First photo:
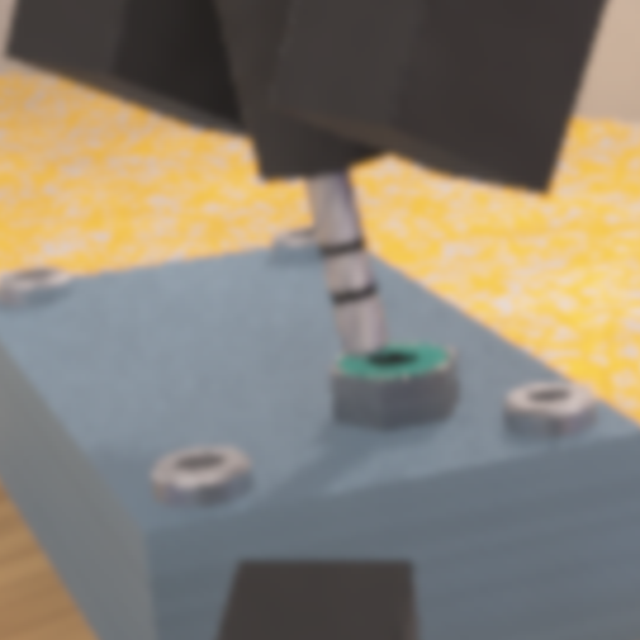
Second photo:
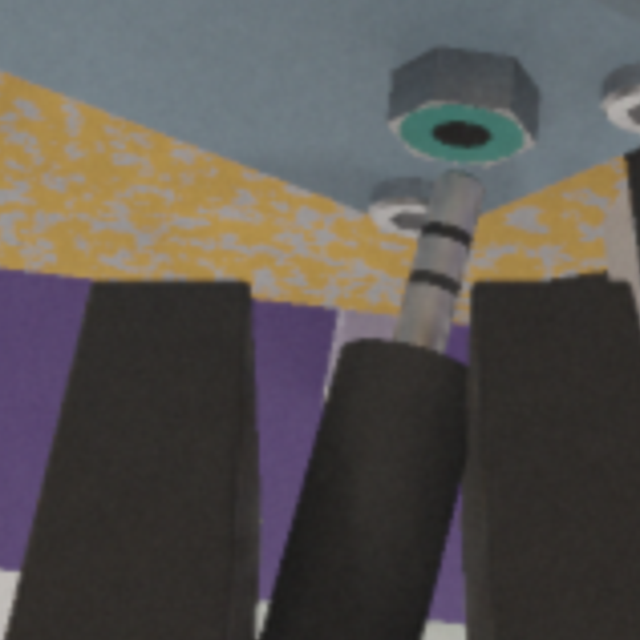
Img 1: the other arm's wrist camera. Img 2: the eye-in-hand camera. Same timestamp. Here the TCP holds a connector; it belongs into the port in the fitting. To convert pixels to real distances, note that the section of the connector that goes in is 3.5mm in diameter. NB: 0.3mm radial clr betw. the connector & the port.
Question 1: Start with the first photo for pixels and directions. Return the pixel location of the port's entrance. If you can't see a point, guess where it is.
[393, 359]
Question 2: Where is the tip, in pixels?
[367, 353]
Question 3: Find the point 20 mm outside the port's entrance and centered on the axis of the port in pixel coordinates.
[371, 95]
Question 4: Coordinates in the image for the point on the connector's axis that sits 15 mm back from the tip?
[322, 153]
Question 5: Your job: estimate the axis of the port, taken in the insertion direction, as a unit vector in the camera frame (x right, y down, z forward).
[0.05, 0.95, 0.30]
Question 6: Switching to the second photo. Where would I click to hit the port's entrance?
[461, 134]
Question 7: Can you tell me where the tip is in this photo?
[461, 178]
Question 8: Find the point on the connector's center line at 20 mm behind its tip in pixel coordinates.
[388, 456]
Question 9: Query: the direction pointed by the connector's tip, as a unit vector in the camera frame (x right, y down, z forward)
[0.25, -0.87, 0.43]
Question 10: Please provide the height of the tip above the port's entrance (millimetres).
2
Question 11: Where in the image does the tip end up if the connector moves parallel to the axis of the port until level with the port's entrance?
[463, 157]
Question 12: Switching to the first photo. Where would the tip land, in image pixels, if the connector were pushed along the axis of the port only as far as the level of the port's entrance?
[369, 373]
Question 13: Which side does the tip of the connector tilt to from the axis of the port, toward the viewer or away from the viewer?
Toward
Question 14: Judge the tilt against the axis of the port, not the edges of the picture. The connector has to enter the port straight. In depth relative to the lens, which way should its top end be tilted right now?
Toward the lens
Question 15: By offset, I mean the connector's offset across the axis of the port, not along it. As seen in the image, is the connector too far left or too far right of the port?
Too far left
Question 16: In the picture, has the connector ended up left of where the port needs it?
Yes
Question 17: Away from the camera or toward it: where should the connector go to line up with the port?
Away from it
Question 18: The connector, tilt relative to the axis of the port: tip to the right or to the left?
Right
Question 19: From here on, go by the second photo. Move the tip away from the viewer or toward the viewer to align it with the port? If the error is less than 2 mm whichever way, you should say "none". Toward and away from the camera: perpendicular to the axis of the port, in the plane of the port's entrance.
Toward
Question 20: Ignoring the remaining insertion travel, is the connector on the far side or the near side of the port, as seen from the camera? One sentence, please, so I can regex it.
It is on the far side.
